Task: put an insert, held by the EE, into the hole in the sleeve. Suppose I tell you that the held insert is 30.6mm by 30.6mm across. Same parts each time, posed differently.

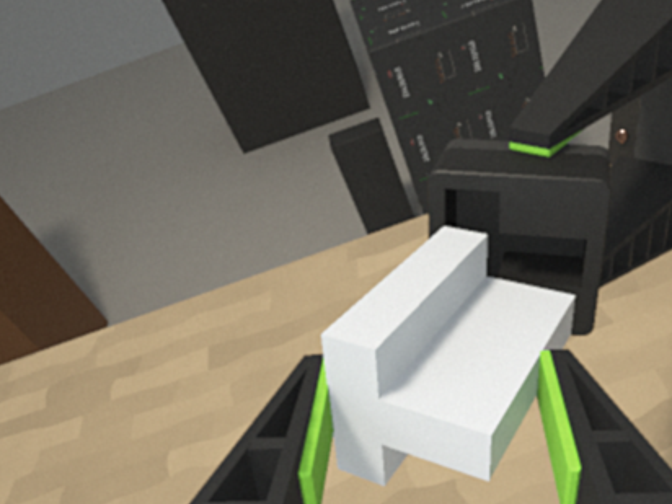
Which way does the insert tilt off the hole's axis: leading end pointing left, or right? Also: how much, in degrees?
14 degrees right
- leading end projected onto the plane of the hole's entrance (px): [512, 272]

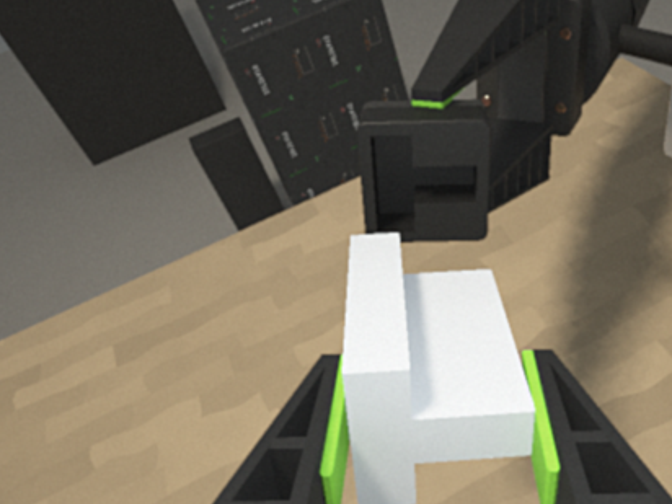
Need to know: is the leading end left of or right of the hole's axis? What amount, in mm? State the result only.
0.3 mm left
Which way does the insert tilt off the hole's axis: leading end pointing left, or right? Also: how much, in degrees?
4 degrees left
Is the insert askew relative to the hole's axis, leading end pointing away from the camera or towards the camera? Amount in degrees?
0 degrees
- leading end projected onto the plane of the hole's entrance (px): [424, 177]

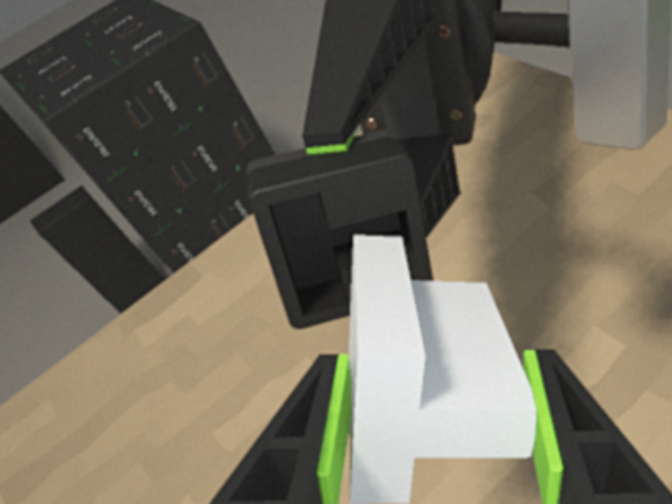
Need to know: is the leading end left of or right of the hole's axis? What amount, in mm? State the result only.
10.0 mm right
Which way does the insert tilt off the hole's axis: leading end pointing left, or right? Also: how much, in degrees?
8 degrees right
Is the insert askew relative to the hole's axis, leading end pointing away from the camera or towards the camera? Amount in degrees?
5 degrees away
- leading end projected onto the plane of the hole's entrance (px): [391, 248]

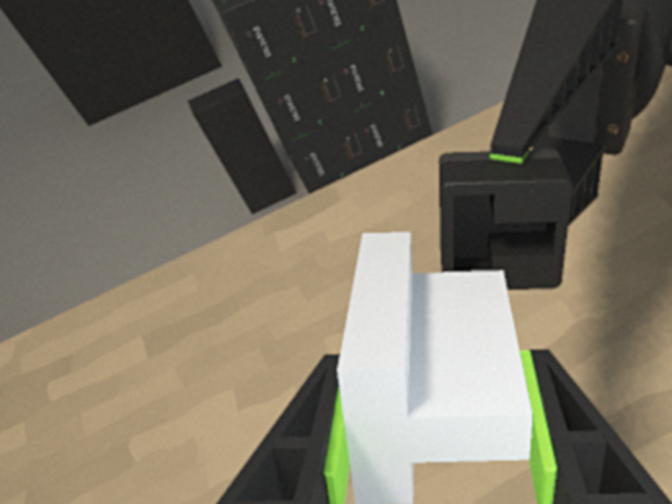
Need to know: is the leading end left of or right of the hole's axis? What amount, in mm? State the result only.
20.3 mm left
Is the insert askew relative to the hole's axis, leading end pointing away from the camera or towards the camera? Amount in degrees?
4 degrees away
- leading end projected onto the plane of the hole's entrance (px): [430, 173]

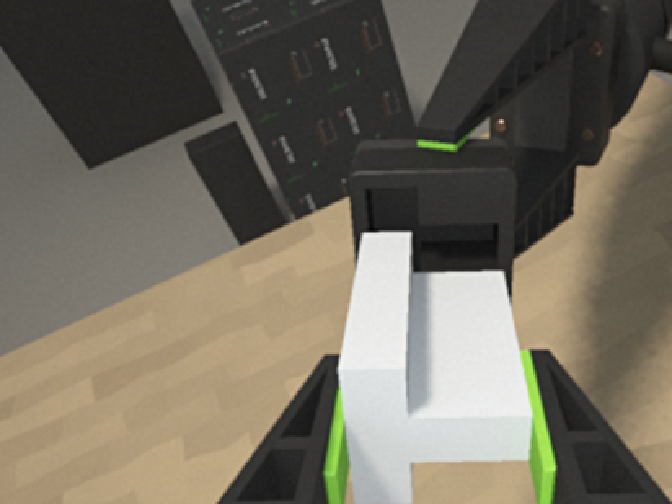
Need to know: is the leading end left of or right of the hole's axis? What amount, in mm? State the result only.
0.0 mm
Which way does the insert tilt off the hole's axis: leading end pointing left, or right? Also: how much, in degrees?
0 degrees
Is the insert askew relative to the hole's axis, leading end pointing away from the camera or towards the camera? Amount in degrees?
0 degrees
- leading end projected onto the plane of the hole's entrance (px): [434, 247]

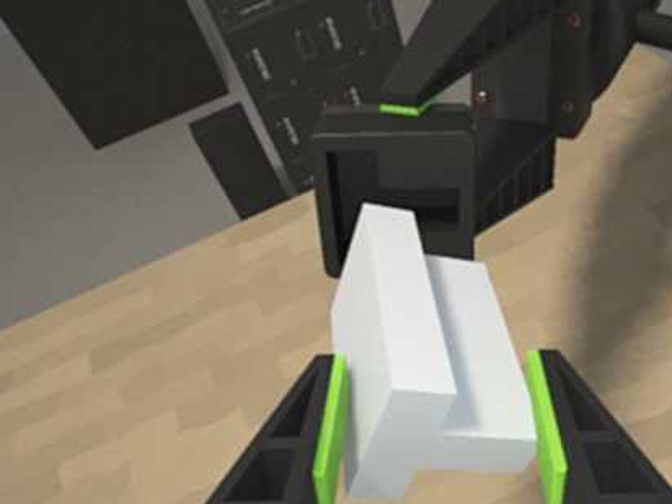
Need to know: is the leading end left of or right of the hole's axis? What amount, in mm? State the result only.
5.6 mm right
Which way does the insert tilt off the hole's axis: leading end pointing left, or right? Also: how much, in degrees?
11 degrees left
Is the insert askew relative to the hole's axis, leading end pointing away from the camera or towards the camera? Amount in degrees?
9 degrees towards
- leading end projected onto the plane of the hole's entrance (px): [416, 212]

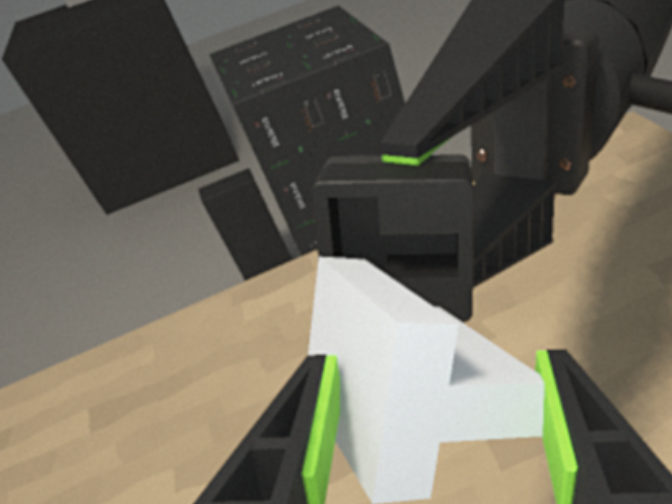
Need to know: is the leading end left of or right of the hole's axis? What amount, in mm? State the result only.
1.8 mm left
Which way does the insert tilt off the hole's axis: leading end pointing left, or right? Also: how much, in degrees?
22 degrees left
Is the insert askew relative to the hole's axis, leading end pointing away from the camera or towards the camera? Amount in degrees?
15 degrees away
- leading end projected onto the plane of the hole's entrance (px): [386, 273]

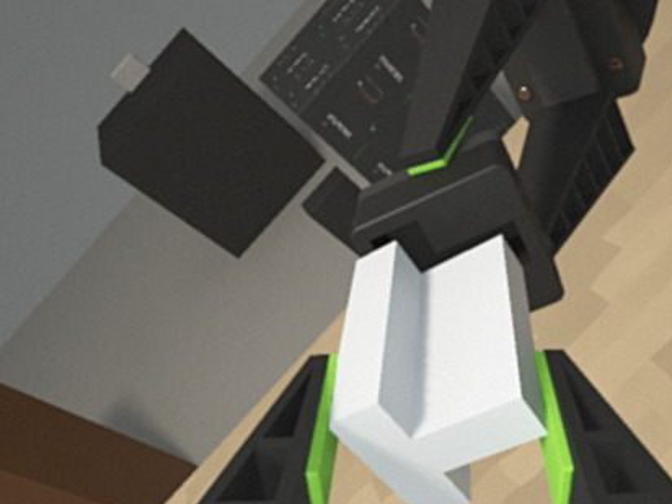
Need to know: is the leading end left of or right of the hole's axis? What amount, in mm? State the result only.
2.4 mm left
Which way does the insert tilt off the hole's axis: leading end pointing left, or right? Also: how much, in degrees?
1 degree right
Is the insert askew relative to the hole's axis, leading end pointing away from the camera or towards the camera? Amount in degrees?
4 degrees towards
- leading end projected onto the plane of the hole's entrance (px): [450, 251]
